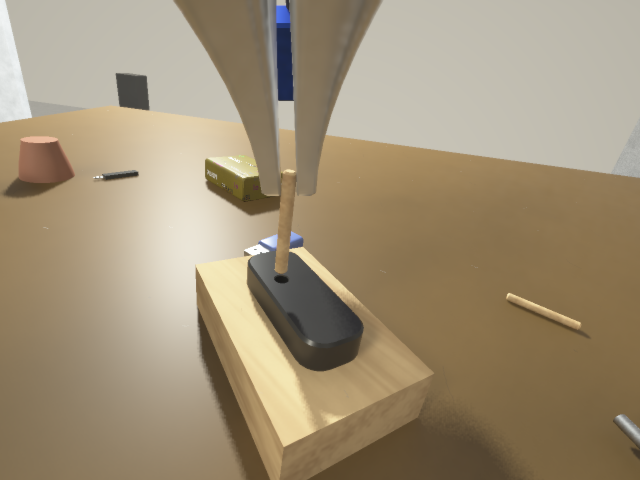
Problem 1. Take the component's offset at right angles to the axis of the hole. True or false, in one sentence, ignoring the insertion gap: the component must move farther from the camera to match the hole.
True, it must move farther from the camera.
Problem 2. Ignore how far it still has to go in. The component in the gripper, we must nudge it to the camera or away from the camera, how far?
Away from the camera, 8.1 mm.
